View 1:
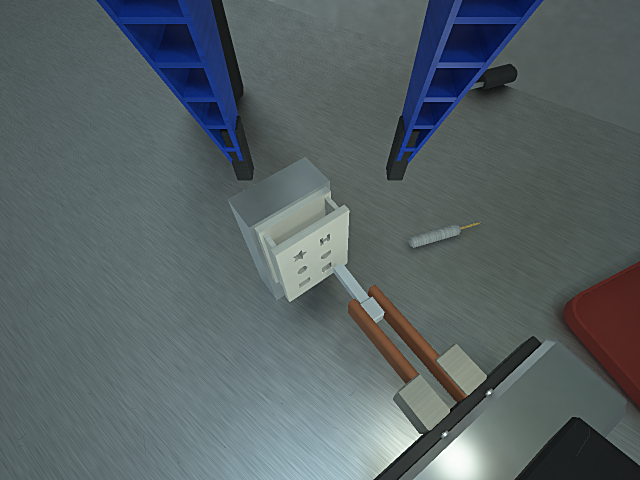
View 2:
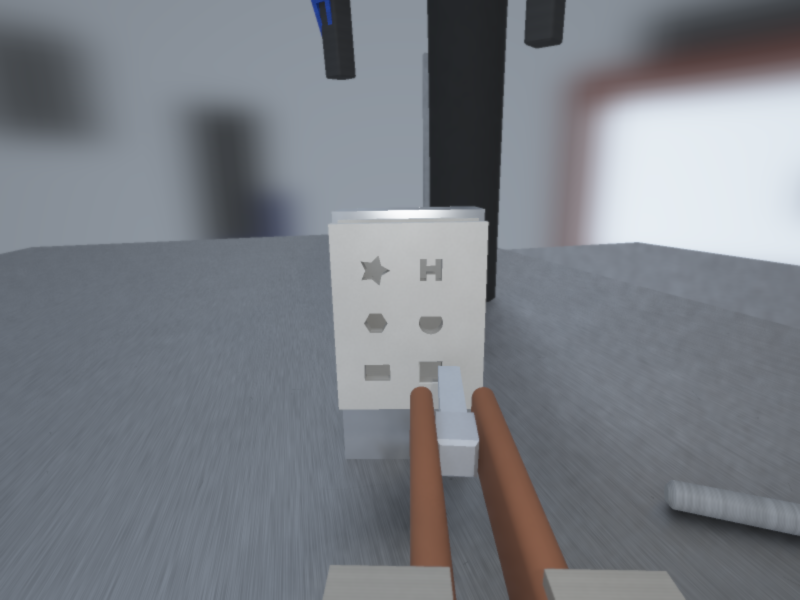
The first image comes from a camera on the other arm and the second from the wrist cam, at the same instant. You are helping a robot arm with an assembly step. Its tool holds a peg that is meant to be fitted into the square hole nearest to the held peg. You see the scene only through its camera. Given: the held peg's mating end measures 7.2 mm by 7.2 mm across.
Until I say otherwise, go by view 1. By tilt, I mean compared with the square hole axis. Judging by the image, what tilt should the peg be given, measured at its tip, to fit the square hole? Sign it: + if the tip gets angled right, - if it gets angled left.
-3°
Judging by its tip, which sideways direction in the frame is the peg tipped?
Right
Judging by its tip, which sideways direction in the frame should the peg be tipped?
Left
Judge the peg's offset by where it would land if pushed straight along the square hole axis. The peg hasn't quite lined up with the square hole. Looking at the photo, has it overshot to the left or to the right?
It has overshot to the right.
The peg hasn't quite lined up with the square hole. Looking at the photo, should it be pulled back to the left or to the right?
It should be pulled back to the left.
